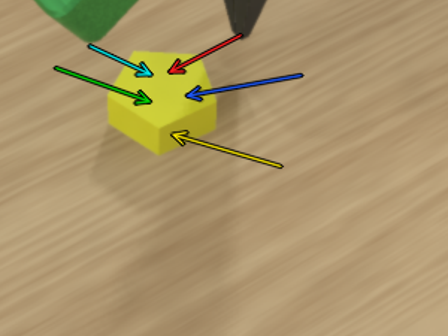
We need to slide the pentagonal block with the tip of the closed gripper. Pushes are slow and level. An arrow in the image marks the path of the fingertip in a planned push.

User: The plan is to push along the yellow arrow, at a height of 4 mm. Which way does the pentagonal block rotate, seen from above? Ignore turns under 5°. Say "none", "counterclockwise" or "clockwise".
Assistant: clockwise
